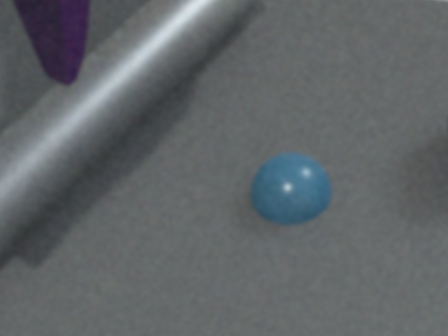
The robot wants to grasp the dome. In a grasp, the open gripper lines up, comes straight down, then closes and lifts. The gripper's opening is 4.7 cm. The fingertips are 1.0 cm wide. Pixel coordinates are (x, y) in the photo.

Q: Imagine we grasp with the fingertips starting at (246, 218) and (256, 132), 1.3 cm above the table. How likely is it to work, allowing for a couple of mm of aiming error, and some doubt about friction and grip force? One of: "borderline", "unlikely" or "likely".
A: unlikely
